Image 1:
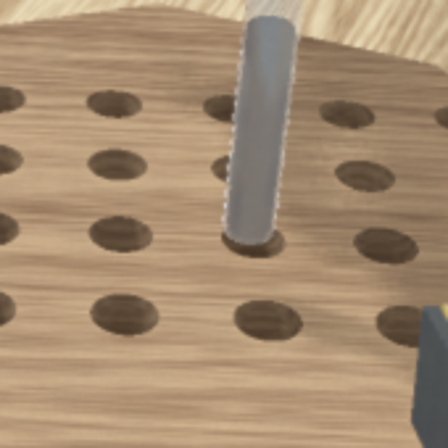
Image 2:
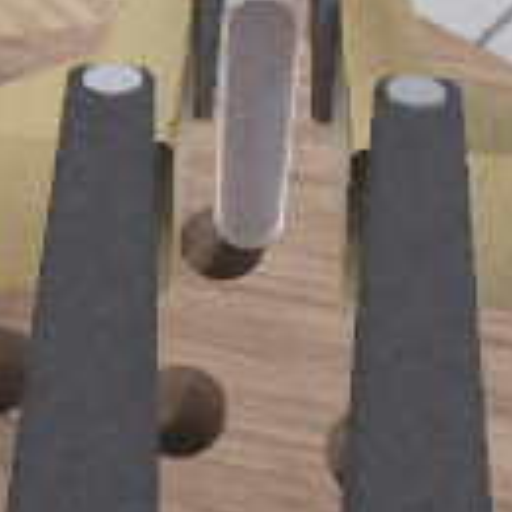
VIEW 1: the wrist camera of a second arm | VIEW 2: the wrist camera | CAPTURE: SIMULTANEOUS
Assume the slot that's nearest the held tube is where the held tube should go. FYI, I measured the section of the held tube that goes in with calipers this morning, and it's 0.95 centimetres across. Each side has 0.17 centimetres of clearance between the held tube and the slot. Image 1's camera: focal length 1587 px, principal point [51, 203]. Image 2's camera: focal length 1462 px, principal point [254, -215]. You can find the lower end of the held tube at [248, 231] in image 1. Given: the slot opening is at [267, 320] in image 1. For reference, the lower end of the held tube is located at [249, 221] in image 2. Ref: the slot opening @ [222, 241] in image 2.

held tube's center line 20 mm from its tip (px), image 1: [258, 137]
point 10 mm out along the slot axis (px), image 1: [274, 276]
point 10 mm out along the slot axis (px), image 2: [223, 203]
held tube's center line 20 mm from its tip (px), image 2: [255, 133]
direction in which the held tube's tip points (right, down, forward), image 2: [-0.04, 0.76, 0.65]
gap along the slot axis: 15.7 mm
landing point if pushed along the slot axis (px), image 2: [246, 282]
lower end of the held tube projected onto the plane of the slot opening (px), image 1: [238, 300]

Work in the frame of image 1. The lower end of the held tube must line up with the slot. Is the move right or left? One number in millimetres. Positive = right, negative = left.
5.8

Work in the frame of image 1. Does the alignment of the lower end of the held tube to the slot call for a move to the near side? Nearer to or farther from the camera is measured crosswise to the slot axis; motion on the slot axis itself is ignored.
yes

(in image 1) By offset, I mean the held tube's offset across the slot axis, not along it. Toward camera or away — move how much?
4.8 mm toward the camera.

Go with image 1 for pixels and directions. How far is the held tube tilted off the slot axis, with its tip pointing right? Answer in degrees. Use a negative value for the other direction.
1

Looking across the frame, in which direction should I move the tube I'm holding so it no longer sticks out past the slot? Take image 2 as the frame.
To the left.

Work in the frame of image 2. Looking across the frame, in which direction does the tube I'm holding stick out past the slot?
To the right.
